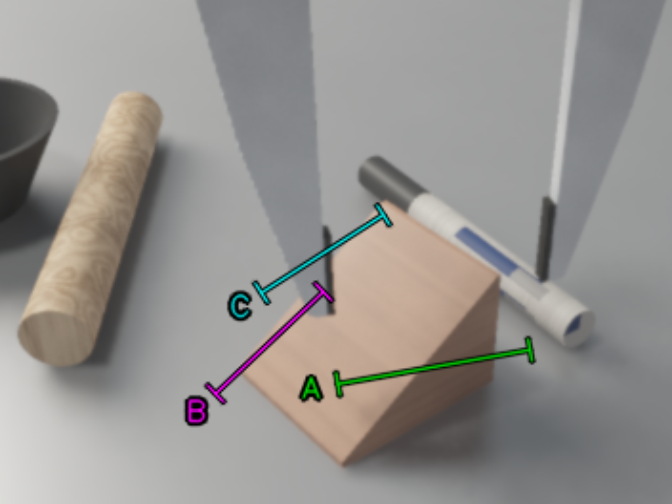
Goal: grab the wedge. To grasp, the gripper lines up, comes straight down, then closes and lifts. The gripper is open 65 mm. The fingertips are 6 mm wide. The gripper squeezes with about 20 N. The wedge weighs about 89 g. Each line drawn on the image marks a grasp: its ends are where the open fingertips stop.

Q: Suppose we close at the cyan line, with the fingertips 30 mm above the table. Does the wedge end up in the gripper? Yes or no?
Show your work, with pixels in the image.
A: Open fingertips: (261, 292) and (383, 214)
Way in: clear.
Between the pads: nothing. They close 3 mm to the side of it.
Answer: No
